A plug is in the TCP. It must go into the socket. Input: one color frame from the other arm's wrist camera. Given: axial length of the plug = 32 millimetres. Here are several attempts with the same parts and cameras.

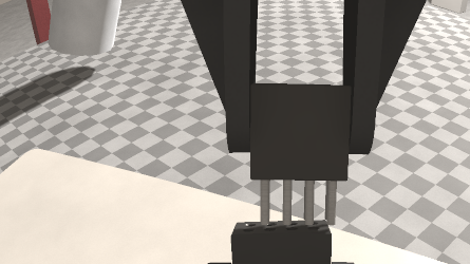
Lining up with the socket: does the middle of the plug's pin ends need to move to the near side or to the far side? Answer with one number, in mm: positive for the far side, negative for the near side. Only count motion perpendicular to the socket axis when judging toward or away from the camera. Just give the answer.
2

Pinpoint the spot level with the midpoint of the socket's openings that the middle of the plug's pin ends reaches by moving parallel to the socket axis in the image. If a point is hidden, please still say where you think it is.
(297, 227)

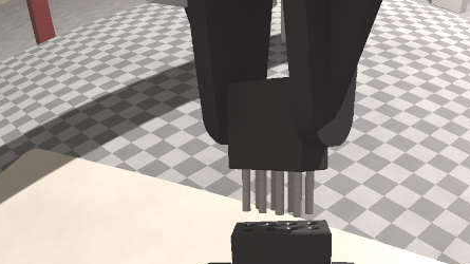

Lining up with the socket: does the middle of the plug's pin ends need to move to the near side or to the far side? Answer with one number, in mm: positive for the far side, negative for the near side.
-2

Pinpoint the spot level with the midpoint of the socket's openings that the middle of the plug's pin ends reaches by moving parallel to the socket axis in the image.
(277, 224)

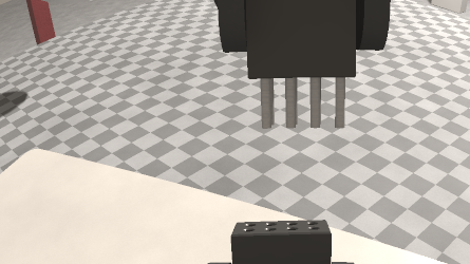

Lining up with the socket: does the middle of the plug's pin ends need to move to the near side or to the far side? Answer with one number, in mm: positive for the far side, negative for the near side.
8

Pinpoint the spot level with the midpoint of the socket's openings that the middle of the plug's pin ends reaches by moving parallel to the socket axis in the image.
(305, 234)

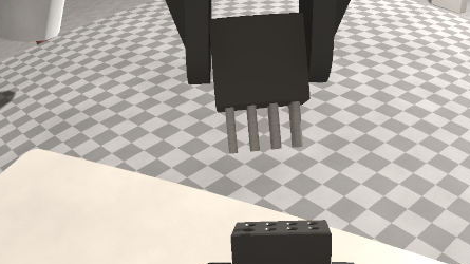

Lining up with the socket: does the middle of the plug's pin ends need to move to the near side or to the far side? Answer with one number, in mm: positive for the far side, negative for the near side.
-2

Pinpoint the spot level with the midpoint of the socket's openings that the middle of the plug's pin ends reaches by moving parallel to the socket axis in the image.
(267, 224)

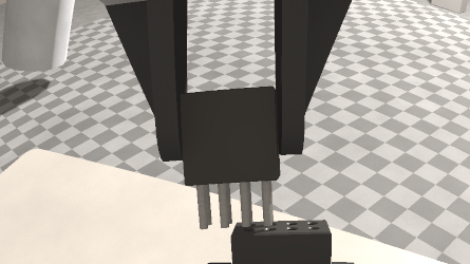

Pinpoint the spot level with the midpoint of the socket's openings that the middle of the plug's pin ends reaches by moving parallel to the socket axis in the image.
(237, 228)

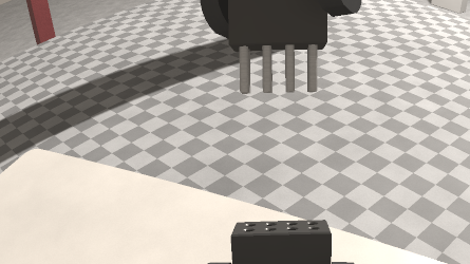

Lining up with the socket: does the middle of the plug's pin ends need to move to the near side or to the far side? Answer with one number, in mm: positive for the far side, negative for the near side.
0

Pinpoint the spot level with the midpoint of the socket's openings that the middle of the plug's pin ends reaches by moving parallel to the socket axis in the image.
(281, 226)

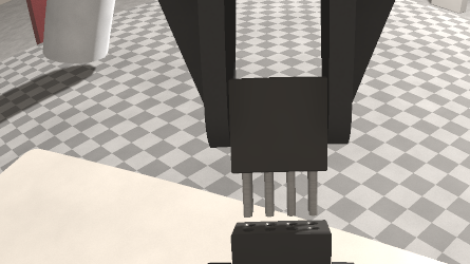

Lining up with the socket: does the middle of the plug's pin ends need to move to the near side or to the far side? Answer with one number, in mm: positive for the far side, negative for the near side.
0

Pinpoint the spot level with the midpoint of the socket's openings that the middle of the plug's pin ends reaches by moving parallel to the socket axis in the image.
(281, 226)

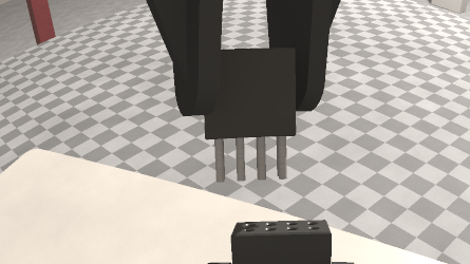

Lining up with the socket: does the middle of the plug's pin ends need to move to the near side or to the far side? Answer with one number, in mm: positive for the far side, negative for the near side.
-7

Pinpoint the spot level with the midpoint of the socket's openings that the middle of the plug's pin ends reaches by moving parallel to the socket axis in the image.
(253, 221)
